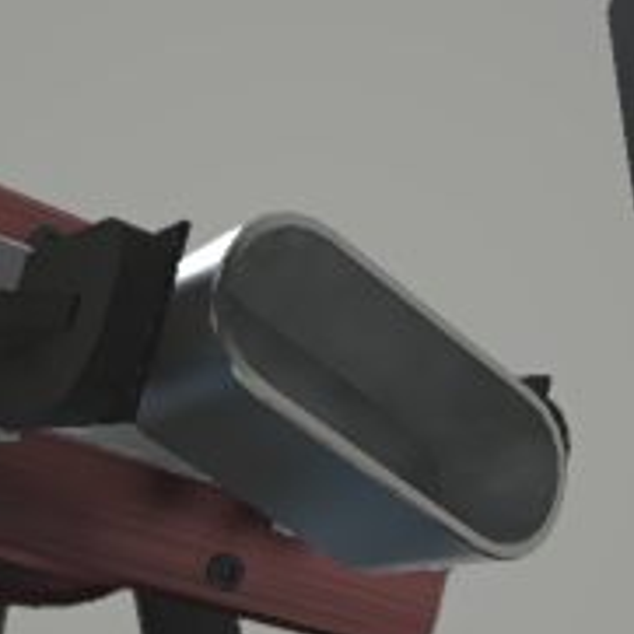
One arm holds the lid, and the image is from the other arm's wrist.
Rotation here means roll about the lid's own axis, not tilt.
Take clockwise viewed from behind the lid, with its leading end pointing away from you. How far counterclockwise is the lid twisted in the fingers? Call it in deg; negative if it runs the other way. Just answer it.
+15
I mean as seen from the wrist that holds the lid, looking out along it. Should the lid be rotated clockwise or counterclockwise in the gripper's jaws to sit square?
Clockwise
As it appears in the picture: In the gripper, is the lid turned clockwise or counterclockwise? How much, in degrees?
15° clockwise
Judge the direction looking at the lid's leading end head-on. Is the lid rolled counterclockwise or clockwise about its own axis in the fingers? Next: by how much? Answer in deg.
15° clockwise
